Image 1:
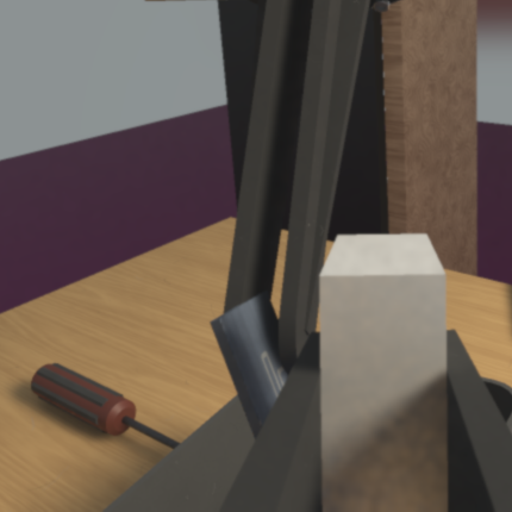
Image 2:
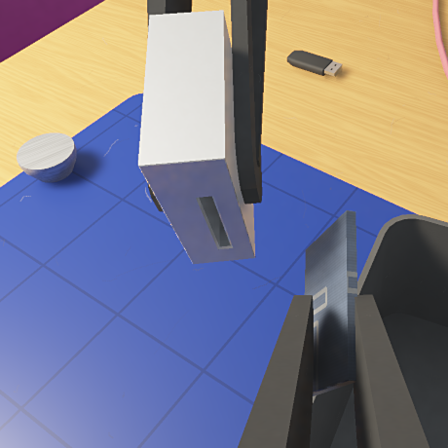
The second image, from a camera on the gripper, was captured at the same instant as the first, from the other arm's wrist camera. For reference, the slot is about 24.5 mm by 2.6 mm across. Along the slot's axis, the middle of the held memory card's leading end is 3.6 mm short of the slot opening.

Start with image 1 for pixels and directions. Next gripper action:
Swing the held memory card's back end 6° left, pivoting on its leading end. Twist it 22° counterclockwise, as seen from its back end. Move the held memory card 22.4 mm right and 7.9 mm to the near side. Then push it straight in.

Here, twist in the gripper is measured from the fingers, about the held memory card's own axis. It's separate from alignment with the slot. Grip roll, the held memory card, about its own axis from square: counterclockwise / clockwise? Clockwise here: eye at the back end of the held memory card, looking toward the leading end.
clockwise
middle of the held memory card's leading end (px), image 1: (239, 384)
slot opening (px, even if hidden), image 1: (375, 384)
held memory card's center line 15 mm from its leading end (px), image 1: (262, 362)
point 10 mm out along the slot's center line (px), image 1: (375, 366)
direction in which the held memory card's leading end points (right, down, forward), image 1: [-0.08, -0.03, -1.00]
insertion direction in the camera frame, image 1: [0.02, 0.02, -1.00]
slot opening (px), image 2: (216, 225)
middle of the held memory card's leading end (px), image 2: (328, 231)
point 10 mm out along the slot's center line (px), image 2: (216, 269)
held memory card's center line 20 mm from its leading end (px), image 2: (328, 325)
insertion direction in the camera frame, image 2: [-0.11, -0.86, 0.50]
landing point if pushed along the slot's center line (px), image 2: (327, 216)
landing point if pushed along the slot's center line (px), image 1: (235, 391)

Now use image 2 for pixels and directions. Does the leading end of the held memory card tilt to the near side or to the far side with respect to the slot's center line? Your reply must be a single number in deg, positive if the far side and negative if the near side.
-4

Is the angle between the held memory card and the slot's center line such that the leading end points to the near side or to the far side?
near side
